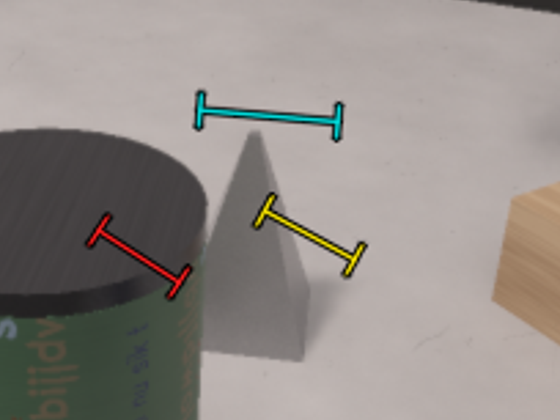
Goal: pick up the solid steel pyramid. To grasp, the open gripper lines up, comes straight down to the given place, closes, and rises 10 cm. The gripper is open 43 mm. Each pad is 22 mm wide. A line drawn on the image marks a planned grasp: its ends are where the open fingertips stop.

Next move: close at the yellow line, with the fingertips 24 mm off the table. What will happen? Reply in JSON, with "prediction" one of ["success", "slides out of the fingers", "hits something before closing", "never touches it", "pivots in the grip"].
{"prediction": "slides out of the fingers"}
